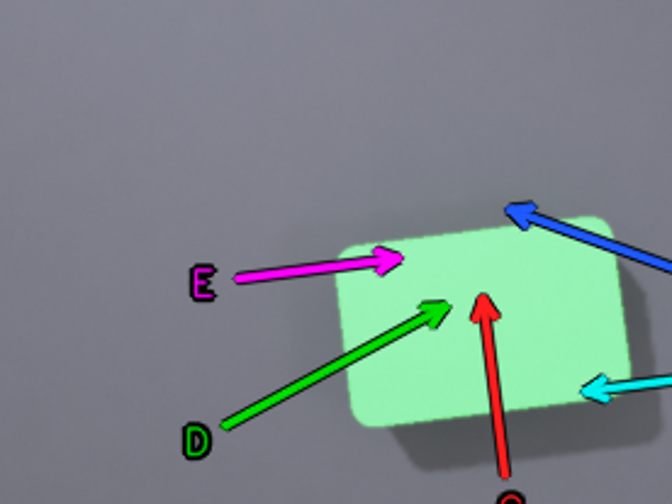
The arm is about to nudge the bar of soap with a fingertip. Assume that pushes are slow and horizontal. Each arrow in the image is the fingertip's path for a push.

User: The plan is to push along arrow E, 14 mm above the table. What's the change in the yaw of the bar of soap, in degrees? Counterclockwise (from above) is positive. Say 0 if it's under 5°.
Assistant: -11
